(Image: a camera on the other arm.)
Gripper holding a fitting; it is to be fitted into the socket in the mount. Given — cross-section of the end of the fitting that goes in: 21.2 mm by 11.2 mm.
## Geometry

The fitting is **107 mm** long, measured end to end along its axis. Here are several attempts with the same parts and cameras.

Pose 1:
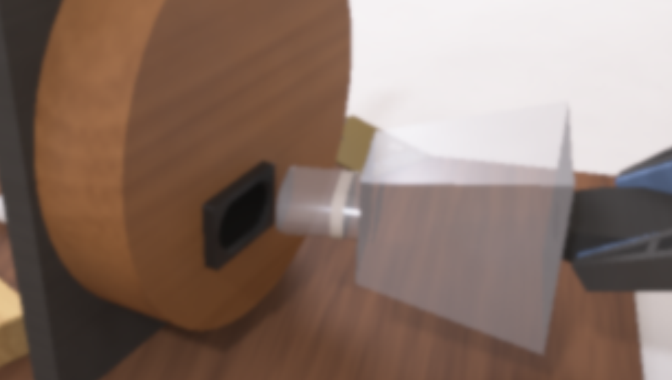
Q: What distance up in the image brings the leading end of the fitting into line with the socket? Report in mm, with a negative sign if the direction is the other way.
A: -6
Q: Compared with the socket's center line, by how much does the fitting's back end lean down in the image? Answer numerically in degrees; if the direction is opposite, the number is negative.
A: -10.6
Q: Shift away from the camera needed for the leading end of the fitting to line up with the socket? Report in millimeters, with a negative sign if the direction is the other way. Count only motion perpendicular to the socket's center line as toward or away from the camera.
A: -10
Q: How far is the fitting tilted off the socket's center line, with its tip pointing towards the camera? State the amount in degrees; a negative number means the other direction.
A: +15.7
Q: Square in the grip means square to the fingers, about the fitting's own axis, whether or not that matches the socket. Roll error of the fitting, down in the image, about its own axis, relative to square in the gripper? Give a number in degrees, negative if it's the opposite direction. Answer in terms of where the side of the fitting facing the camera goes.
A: -11.6

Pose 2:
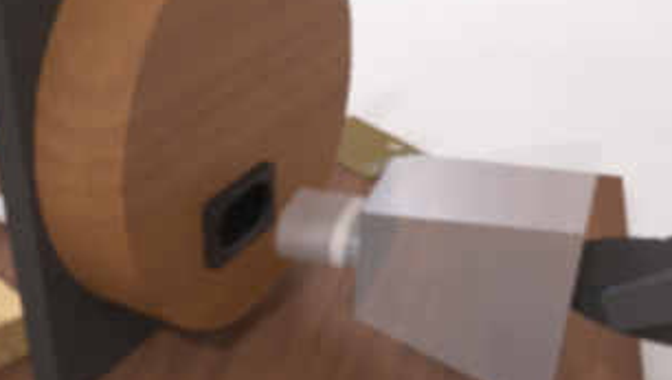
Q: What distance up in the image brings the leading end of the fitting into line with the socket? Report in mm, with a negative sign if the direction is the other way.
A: -2
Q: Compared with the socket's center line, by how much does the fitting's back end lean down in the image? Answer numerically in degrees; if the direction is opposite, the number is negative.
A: -6.0
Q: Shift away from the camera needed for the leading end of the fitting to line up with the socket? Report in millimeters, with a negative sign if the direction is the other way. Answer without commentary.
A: +1
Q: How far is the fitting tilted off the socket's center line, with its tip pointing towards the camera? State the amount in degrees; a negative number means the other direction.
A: +9.3
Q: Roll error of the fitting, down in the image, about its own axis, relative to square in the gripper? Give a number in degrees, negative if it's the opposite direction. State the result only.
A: +11.3

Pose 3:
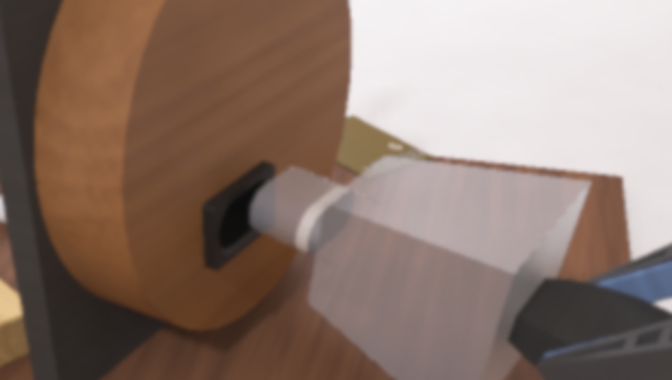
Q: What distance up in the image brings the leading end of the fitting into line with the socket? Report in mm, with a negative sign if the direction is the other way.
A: -6
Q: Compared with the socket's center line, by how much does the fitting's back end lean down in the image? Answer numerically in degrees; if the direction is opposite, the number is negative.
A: +7.0
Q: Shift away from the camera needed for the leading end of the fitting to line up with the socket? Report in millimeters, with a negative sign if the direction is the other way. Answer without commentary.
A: -2
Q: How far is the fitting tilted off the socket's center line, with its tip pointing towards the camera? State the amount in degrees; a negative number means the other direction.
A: +2.4
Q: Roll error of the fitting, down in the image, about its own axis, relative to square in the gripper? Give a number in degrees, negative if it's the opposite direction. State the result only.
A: +0.3

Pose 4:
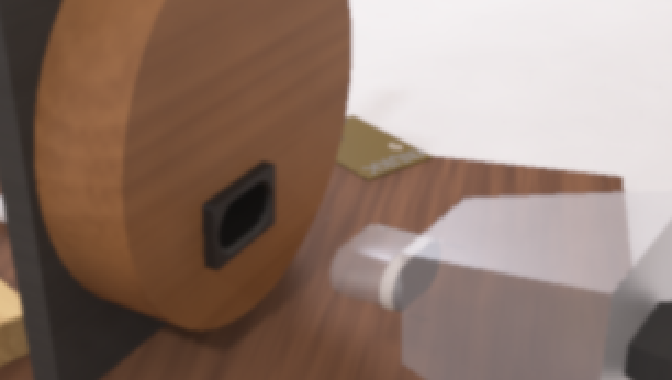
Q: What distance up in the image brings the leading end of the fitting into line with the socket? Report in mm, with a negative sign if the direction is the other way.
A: +2
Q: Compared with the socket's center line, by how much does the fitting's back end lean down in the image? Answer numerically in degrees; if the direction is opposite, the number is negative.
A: -1.4
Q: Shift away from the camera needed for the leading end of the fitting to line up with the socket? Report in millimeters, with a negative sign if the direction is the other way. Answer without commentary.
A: +1
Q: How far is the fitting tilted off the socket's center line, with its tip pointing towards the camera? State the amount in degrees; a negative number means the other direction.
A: -7.1

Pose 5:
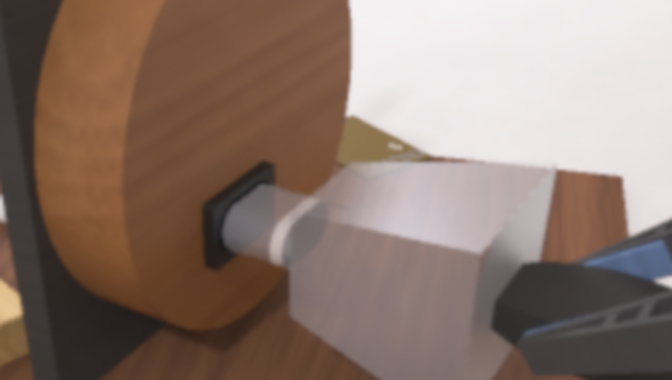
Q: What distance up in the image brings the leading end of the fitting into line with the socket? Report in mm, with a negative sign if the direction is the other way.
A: 0
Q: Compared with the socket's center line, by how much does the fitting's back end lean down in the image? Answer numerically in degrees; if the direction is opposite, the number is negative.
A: 0.0
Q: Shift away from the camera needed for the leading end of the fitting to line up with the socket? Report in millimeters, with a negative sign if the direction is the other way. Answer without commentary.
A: 0
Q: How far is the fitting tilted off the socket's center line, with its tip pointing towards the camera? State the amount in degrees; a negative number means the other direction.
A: 0.0
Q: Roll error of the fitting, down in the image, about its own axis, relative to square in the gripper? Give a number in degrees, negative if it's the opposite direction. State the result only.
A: 0.0

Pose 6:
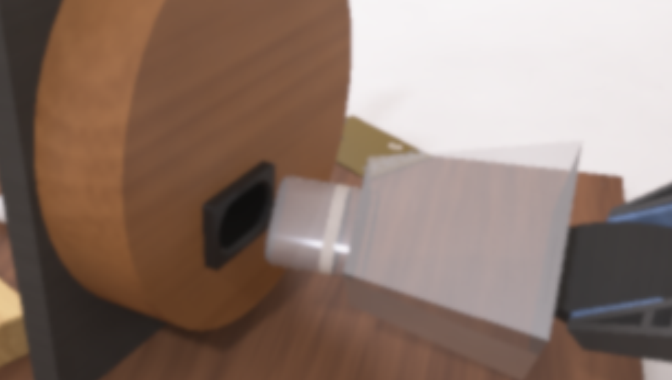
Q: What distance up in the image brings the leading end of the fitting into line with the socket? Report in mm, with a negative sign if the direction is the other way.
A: -1
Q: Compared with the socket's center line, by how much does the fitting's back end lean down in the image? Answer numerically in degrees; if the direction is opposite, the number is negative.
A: -6.2
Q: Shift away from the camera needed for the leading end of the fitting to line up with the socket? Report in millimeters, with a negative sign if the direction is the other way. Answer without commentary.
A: -4
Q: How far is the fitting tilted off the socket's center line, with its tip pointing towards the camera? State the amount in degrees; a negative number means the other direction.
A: +15.8
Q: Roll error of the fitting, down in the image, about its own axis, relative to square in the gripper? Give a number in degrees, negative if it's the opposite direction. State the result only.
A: +19.3
